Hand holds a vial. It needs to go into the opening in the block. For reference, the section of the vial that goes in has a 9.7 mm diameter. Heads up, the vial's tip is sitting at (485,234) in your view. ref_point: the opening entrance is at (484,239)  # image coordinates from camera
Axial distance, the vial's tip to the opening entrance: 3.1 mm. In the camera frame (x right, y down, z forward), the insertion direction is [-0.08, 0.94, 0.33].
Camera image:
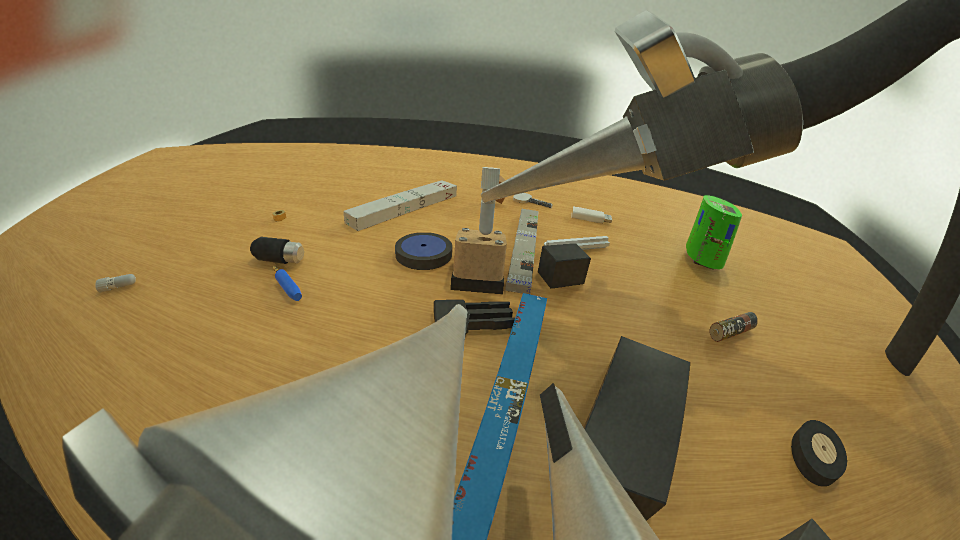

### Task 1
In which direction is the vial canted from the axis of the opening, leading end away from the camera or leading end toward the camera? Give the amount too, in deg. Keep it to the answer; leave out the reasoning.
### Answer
0°
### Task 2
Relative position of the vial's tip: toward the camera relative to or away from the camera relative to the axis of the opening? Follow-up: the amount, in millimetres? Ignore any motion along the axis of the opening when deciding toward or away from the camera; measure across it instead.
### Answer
Unclear from this view: probably between 10 mm toward and 2 mm away. I'd look again from closer, or from another side.
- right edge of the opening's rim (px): (491,239)
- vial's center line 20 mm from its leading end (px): (487,207)
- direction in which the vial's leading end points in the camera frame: [-0.09, 0.94, 0.33]
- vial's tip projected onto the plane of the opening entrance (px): (484,239)
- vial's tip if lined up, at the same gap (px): (484,234)
